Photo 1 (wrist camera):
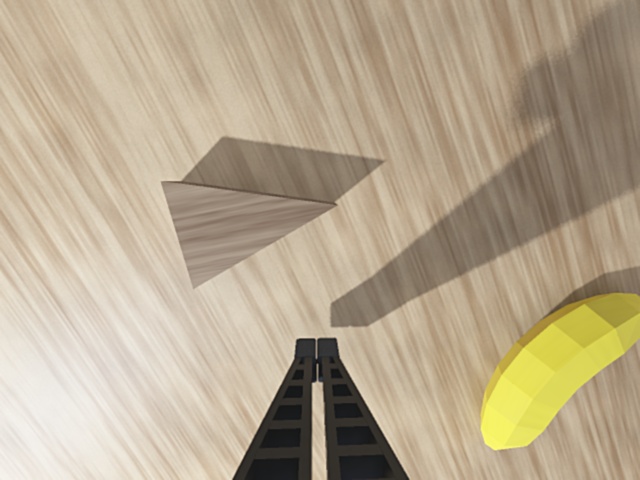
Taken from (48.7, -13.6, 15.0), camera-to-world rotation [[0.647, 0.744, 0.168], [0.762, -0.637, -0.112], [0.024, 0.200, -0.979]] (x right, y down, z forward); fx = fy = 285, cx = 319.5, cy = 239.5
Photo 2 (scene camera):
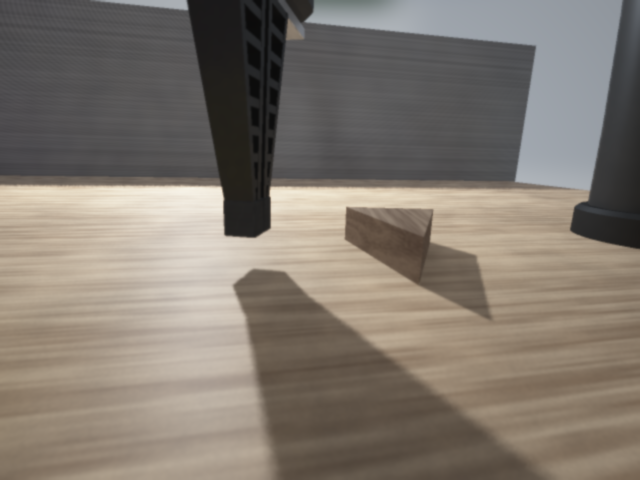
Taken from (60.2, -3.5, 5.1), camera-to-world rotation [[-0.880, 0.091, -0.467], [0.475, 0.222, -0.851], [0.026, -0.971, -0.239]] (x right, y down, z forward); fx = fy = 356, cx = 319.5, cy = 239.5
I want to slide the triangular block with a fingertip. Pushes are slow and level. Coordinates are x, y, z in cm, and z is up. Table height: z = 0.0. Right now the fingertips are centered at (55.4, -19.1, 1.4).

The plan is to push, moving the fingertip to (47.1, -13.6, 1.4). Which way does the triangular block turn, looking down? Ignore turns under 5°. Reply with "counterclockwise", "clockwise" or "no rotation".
counterclockwise

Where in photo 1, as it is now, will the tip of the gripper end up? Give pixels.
(288, 154)

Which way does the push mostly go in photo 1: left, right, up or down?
up

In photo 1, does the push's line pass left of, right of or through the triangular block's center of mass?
Right of it
